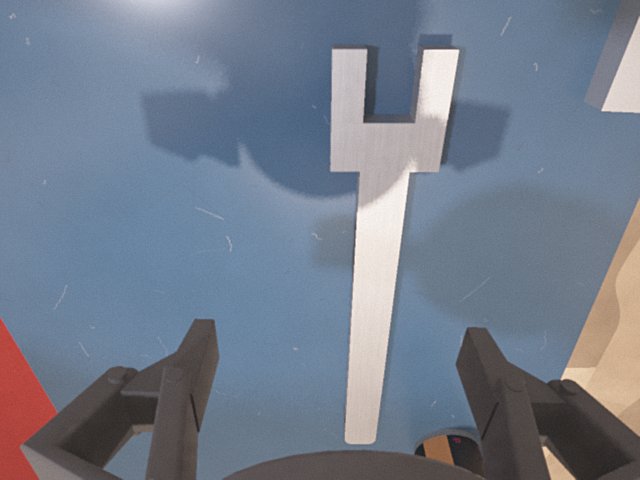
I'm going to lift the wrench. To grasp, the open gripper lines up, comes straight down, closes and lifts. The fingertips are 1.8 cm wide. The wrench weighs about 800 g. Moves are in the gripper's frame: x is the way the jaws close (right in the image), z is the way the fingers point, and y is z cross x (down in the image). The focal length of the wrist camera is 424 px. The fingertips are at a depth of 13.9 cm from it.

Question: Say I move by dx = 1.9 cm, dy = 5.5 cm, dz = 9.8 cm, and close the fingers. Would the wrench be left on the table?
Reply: No
